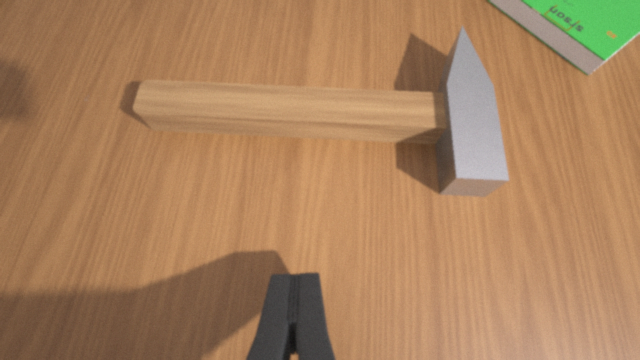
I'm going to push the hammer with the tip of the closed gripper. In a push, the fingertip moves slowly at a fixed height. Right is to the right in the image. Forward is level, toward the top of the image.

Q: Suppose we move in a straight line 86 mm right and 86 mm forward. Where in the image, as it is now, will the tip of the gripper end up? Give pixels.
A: [471, 110]

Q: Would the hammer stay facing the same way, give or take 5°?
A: No
